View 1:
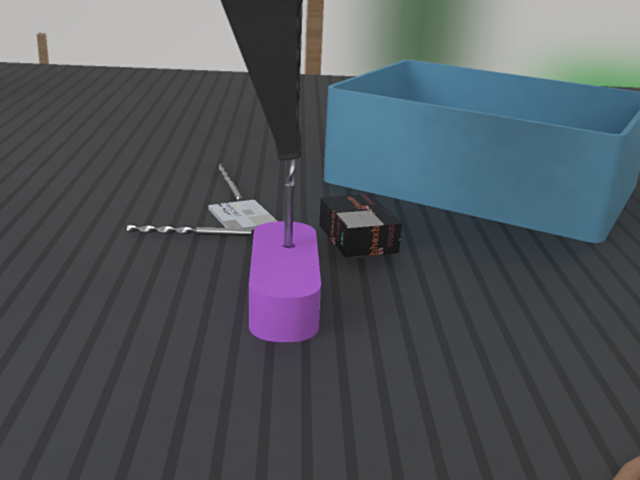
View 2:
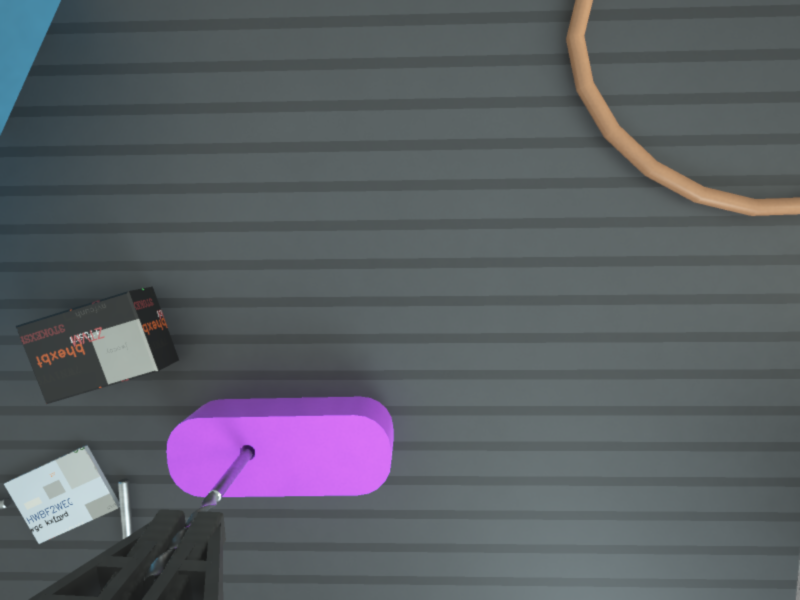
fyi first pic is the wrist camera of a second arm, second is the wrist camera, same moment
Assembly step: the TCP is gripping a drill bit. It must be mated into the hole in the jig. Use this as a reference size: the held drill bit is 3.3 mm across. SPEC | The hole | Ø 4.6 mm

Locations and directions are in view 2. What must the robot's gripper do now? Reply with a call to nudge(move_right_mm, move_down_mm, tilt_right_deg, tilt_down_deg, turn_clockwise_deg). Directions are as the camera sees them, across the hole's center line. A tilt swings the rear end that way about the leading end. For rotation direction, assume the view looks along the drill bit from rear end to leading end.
nudge(0.0, -0.3, 0, 0, 0)
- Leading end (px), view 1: (288, 245)
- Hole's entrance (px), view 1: (288, 245)
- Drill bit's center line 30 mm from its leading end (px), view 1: (290, 171)
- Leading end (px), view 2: (247, 453)
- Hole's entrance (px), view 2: (247, 452)
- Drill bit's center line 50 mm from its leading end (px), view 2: (165, 560)
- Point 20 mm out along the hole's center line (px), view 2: (221, 485)
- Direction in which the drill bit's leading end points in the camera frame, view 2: [0.03, -0.13, 0.99]
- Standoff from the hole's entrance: 0.2 mm
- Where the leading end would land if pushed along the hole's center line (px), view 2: (247, 453)
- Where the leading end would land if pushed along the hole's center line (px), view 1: (288, 245)
